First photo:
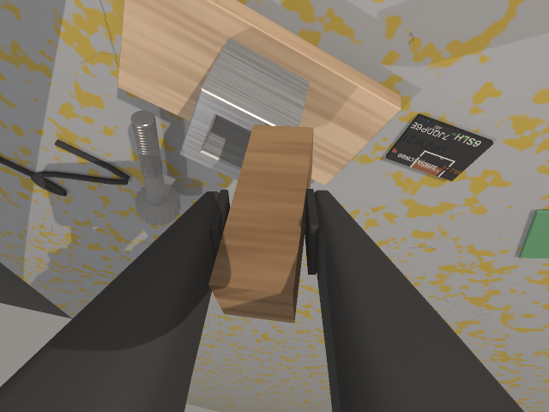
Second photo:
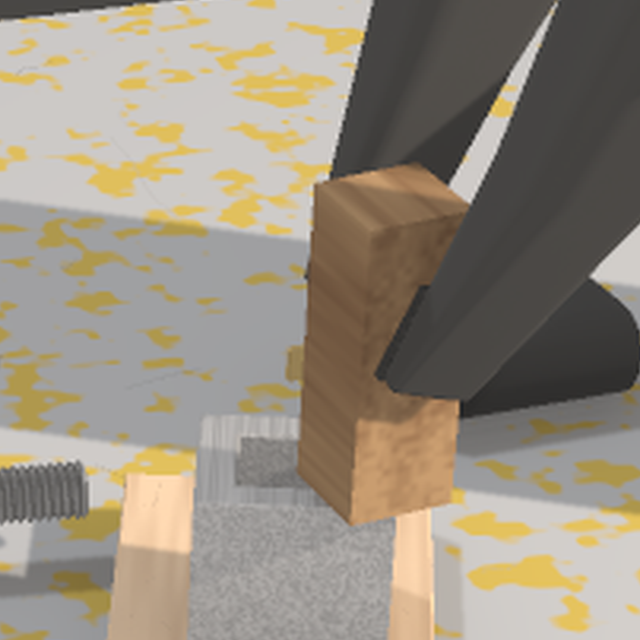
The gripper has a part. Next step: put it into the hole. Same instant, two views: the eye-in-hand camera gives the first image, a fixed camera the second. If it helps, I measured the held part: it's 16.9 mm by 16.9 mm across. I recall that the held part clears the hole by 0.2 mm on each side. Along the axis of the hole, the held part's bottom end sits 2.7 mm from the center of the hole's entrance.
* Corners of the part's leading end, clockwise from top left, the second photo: [296, 473], [395, 451], [451, 503], [350, 526]
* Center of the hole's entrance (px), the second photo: [296, 460]
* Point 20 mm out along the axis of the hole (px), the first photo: [215, 194]
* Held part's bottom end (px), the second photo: [373, 488]
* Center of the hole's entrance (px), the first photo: [233, 146]

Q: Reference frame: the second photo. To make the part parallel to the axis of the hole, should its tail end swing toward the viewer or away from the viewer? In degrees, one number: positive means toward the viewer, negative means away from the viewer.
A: -3

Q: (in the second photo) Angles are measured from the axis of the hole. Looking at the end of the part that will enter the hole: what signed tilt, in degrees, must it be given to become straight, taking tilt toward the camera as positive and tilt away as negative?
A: 3°
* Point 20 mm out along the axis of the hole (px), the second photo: [302, 343]

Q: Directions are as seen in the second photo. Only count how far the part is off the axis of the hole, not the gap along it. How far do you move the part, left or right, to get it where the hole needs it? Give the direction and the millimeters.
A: 11.8 mm left

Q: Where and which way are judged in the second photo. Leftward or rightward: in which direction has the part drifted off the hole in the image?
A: Rightward
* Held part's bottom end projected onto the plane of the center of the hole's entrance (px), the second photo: [372, 504]
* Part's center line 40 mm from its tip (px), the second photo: [390, 250]
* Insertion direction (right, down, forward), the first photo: [0.19, -0.78, 0.59]
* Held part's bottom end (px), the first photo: [284, 148]
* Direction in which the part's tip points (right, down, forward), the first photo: [0.15, -0.80, 0.59]
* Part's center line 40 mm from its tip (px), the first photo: [261, 269]

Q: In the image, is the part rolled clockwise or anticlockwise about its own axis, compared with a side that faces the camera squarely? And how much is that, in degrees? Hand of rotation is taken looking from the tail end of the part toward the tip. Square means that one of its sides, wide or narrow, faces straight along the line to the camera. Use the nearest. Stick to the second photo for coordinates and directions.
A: Anticlockwise, 31°

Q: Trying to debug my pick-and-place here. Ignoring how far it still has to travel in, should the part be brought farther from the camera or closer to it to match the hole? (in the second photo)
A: Farther

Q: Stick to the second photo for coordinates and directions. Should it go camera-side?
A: No.
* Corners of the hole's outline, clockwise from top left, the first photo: [216, 116], [268, 141], [248, 172], [201, 151]

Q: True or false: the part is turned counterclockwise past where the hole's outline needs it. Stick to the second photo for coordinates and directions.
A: True

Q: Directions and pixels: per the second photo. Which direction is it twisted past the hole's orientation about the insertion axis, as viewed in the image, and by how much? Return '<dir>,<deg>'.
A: counterclockwise,29
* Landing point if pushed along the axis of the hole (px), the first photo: [286, 142]

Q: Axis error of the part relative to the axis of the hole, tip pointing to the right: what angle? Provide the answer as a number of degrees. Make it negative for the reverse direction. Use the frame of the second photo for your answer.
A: 0
